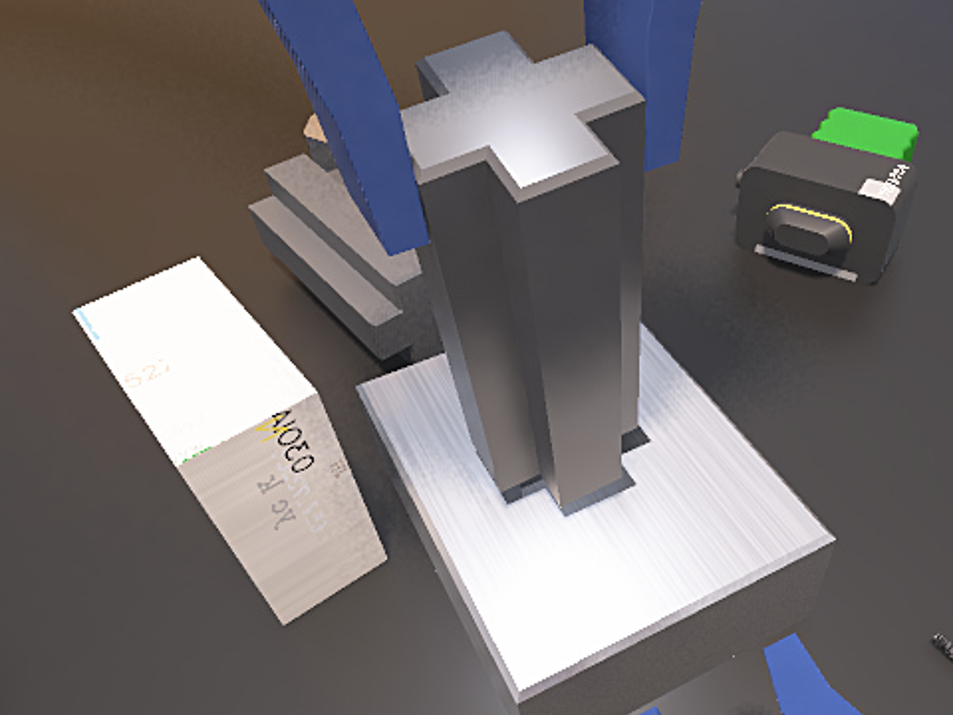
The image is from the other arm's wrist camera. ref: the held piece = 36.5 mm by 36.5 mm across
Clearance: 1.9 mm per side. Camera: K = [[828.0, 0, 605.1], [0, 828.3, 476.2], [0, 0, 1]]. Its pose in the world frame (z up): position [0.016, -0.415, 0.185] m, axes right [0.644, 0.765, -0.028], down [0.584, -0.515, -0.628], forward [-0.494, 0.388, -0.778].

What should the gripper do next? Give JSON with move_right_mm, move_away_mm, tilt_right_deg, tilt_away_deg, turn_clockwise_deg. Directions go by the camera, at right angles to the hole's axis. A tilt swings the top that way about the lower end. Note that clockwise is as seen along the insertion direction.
{"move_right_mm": 1.7, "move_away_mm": 5.7, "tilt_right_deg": 1, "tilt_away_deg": 8, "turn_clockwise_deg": 0}
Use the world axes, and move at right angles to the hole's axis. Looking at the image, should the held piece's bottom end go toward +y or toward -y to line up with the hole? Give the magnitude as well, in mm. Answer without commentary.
+y, 4.6 mm
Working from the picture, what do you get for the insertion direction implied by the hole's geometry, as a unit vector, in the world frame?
[0.00, 0.00, -1.00]
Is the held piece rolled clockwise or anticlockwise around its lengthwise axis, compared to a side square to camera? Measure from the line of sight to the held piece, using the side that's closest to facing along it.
anticlockwise
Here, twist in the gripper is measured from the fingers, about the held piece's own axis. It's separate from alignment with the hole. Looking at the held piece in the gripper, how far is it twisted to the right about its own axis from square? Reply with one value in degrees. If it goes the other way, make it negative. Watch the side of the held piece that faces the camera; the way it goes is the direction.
0
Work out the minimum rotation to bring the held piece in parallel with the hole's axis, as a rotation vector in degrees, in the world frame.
[-5, -7, 0]
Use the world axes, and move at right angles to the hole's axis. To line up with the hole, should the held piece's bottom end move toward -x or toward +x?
-x
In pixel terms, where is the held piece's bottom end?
[555, 437]
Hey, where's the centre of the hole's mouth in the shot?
[563, 446]
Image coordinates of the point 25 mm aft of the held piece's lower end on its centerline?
[546, 373]
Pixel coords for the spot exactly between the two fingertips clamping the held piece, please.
[515, 176]
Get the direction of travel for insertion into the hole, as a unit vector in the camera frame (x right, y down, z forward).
[0.03, 0.63, 0.78]
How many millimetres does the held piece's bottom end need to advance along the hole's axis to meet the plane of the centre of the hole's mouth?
10.0 mm
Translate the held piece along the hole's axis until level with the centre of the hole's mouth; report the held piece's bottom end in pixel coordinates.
[558, 463]
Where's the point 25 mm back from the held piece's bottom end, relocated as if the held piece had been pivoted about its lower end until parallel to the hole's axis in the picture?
[546, 360]
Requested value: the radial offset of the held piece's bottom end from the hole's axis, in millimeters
6.0 mm
